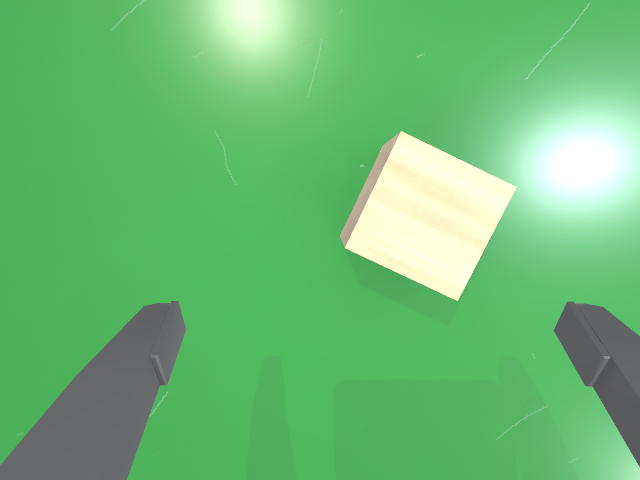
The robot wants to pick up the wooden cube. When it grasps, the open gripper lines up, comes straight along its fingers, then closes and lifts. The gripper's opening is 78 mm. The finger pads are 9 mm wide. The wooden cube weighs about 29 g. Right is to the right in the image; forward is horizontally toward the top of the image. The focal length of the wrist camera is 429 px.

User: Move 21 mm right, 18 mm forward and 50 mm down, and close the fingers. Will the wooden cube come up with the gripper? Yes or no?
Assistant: Yes
